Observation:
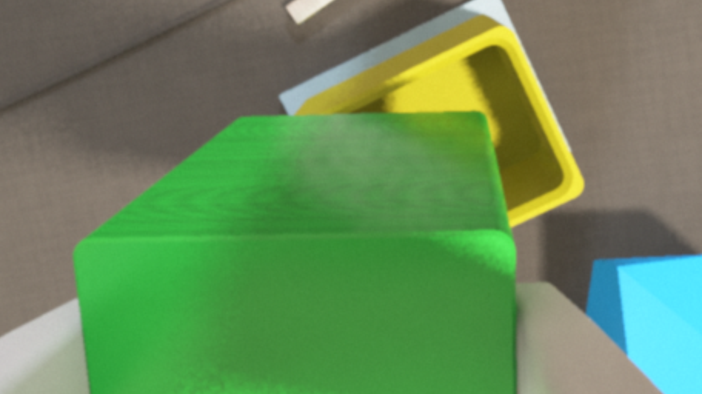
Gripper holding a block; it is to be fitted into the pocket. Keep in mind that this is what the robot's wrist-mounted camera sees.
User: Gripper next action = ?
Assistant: Tilt the block's rear end 2 degrees to the right, pivoting on its leading end. Turn it 24 degrees anticlockwise, as seen from its rear end. Move the block 16 mm to the right and 3 mm toward the top of the picture. Then guide it straight in.
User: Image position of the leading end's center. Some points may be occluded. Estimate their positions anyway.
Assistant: (363,195)
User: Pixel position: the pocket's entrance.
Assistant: (428,164)
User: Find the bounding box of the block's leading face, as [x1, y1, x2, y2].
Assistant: [235, 112, 488, 275]
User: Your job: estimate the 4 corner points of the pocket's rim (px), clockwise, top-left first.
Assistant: (286,144), (502,39), (570,185), (359,283)
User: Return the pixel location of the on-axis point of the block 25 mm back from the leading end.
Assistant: (351,228)
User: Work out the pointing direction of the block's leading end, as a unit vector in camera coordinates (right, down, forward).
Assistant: [0.05, -0.20, 0.98]
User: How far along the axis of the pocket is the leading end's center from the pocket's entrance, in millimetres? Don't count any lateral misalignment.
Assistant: Can't tell exactly from nearly end-on: roughly 4 to 28 mm. A look from the side would help.
